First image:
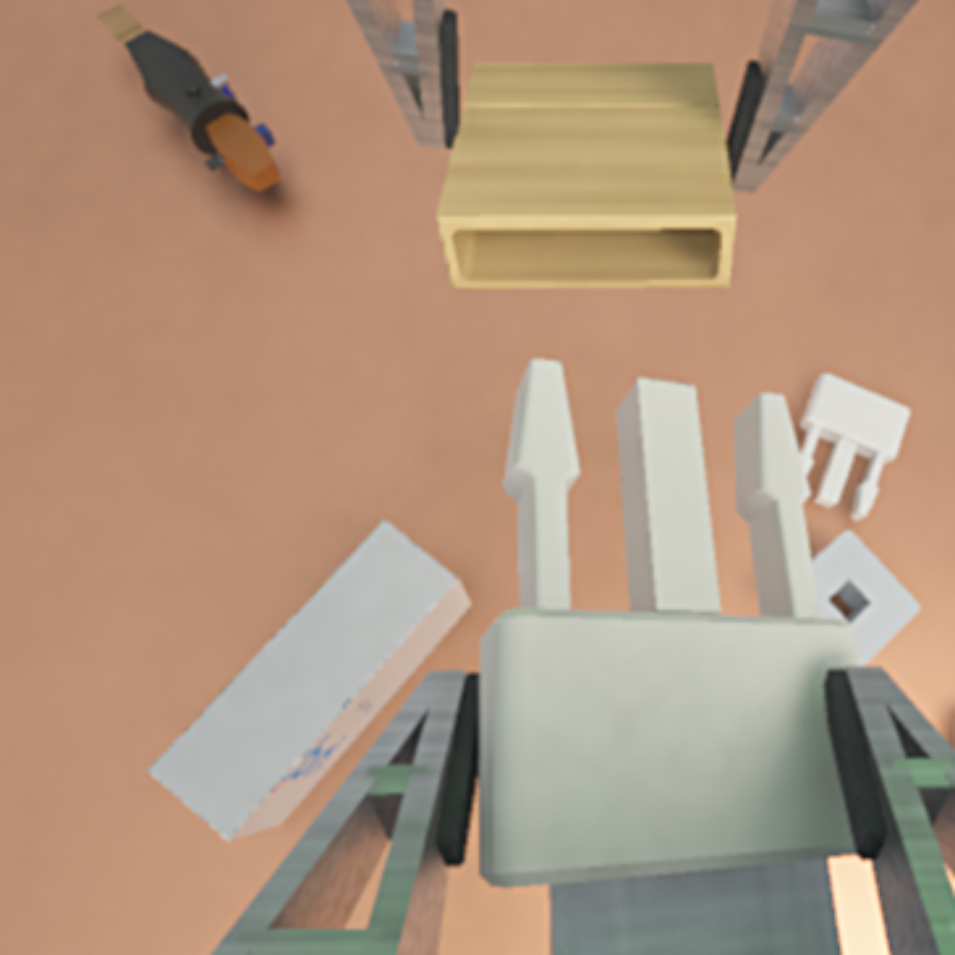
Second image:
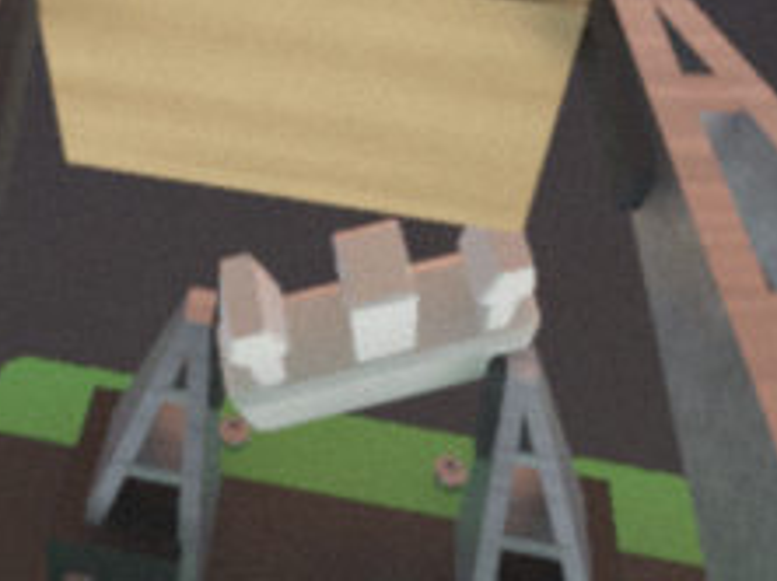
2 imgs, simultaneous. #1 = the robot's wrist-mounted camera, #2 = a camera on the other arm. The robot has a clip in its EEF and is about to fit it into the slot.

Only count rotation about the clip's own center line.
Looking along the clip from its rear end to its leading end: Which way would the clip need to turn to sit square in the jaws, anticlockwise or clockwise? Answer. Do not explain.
anticlockwise
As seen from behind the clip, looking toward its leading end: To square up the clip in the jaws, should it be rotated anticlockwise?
yes
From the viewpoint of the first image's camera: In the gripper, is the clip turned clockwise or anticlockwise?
clockwise
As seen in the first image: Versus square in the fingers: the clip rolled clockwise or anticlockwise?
clockwise
